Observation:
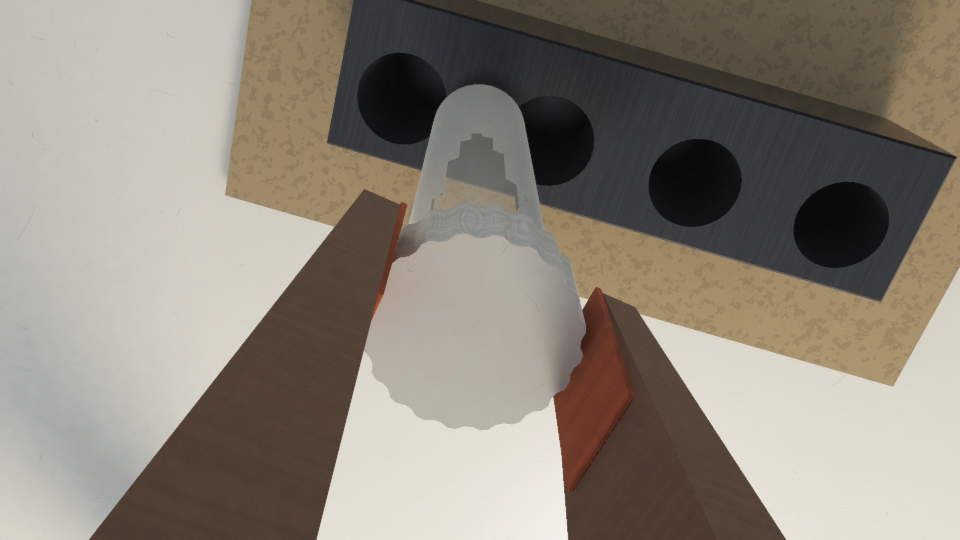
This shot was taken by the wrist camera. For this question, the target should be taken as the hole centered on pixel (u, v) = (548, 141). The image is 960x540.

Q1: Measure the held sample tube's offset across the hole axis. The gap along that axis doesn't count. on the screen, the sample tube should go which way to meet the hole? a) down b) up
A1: a

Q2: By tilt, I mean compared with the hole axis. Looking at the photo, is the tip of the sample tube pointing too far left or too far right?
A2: It's pointing too far left.

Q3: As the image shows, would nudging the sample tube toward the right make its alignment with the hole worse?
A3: No

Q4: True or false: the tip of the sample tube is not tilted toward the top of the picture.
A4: False
